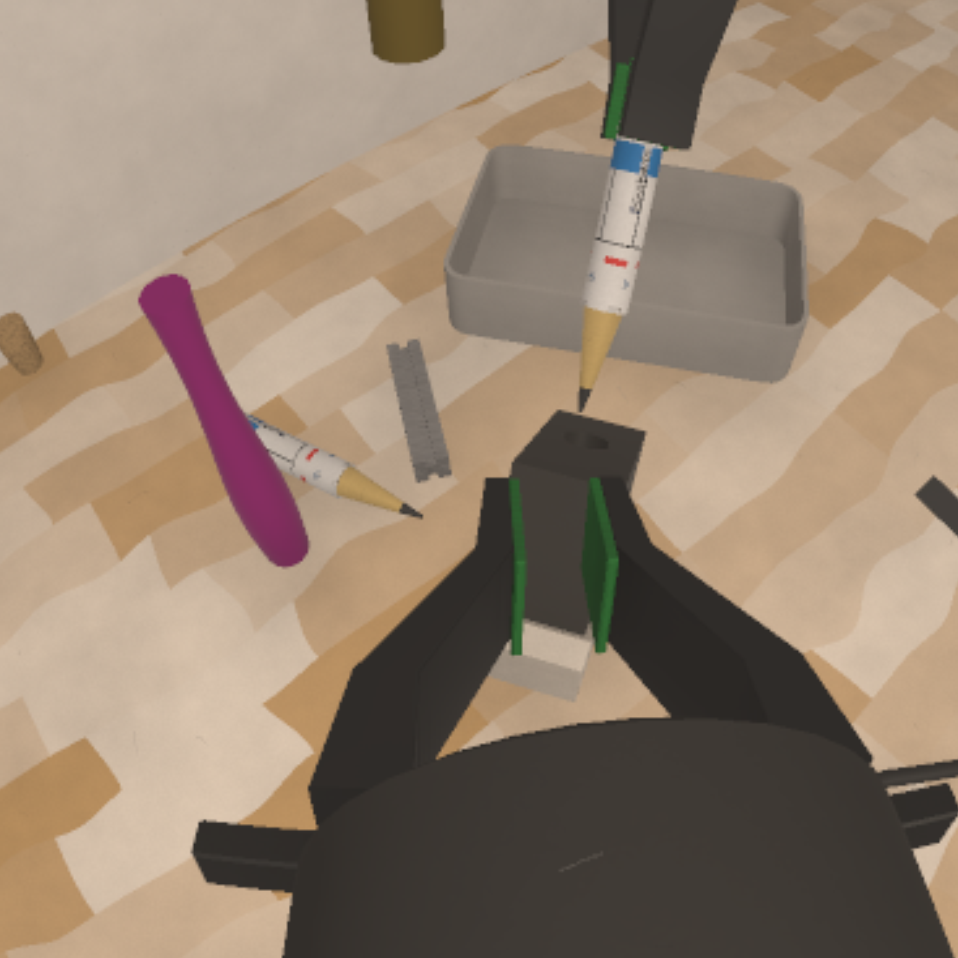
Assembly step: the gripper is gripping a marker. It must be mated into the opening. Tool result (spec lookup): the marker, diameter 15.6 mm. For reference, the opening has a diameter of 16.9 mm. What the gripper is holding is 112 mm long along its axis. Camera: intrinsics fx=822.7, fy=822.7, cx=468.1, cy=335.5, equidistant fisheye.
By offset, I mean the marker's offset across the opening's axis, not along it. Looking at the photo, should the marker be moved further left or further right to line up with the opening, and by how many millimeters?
Further right, 4.3 mm
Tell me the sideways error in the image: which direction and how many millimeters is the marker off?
Left, 4.3 mm
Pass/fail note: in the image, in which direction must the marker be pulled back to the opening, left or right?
Right
